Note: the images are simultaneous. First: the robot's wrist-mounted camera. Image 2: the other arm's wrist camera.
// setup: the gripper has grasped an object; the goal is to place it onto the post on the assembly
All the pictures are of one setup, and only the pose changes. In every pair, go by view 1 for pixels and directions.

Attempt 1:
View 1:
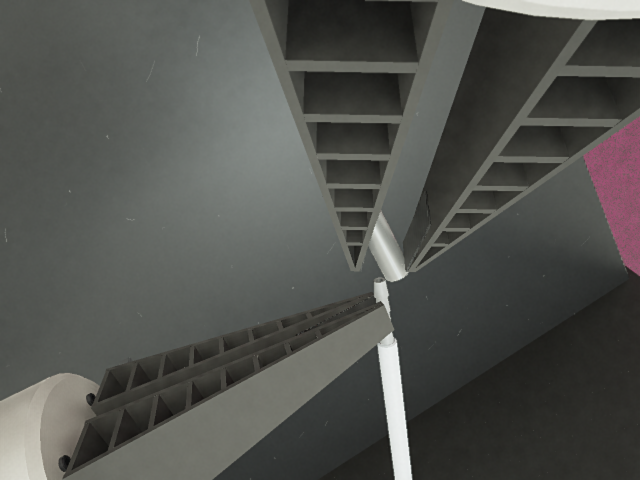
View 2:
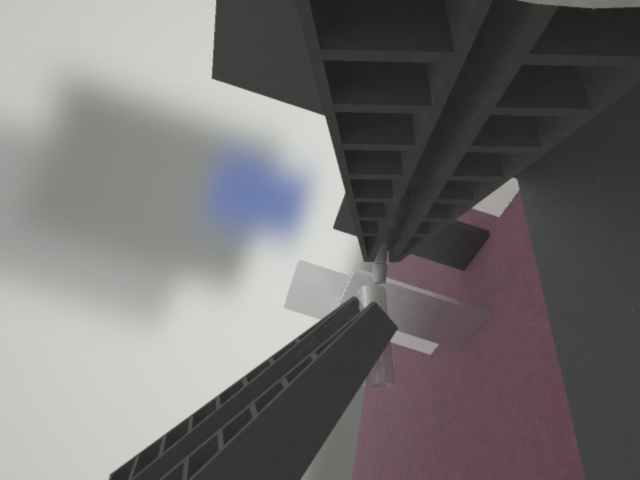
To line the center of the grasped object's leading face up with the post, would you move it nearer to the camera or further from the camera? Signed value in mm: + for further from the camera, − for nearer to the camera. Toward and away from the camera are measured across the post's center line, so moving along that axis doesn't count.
-0.9
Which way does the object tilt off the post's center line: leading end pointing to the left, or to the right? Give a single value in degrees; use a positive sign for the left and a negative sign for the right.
-19

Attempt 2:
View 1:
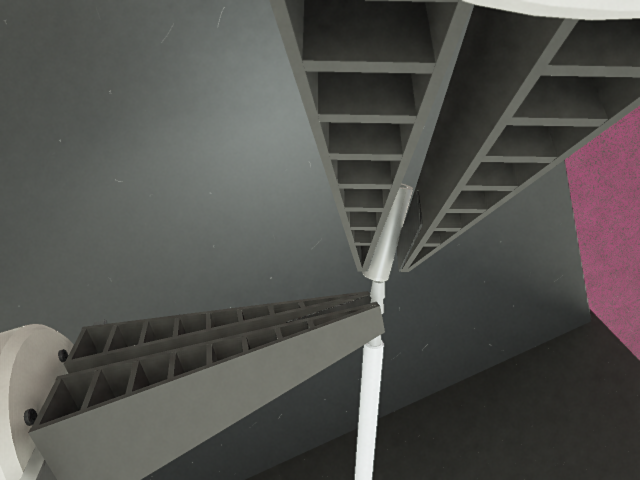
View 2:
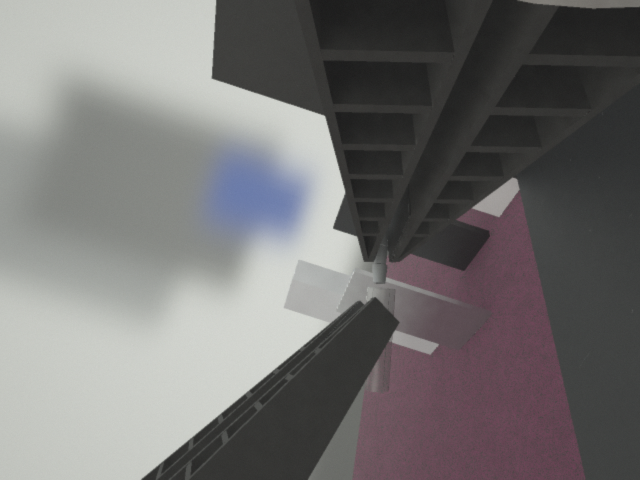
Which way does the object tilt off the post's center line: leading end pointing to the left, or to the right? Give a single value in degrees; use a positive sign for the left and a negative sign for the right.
10

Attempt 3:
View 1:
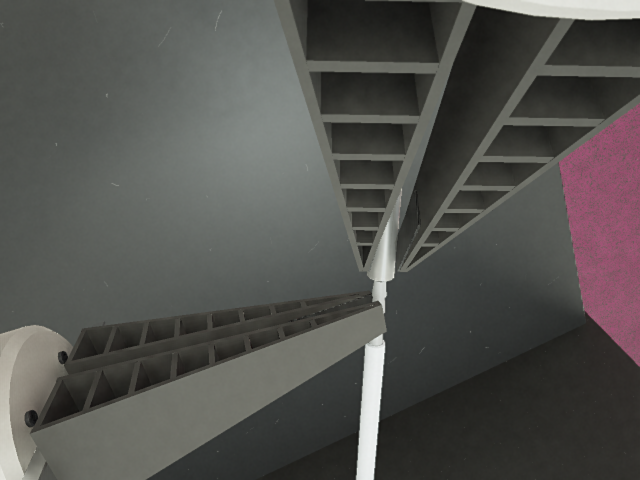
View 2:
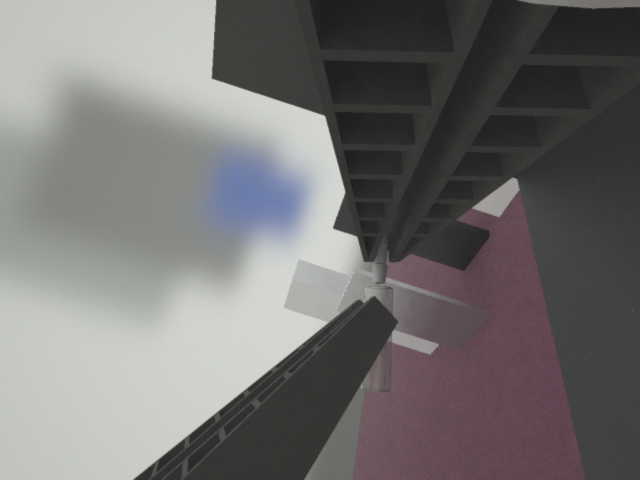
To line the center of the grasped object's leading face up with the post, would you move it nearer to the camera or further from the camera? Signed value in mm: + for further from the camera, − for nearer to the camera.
0.0
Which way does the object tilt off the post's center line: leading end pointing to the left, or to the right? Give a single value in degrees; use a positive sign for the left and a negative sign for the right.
0

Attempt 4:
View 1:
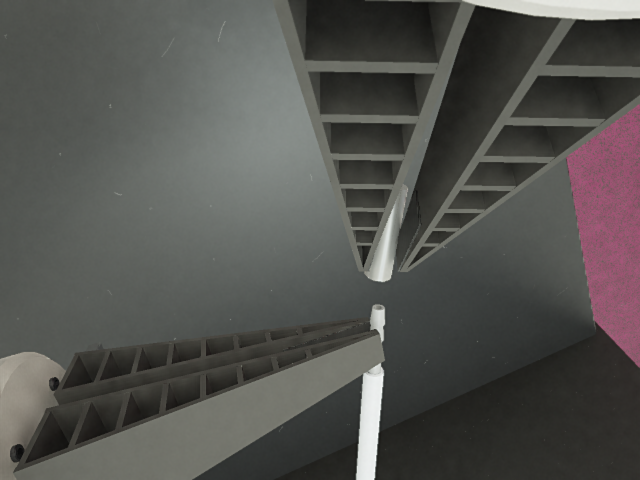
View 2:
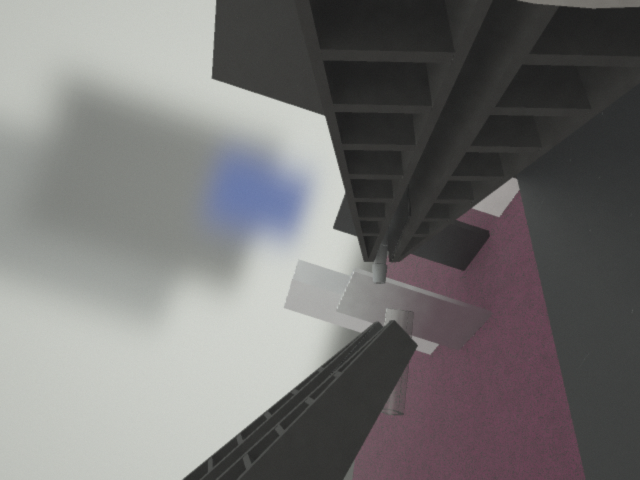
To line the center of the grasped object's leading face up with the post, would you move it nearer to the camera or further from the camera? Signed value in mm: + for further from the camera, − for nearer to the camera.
-8.7
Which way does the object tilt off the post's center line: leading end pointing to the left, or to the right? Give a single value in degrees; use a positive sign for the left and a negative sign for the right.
5
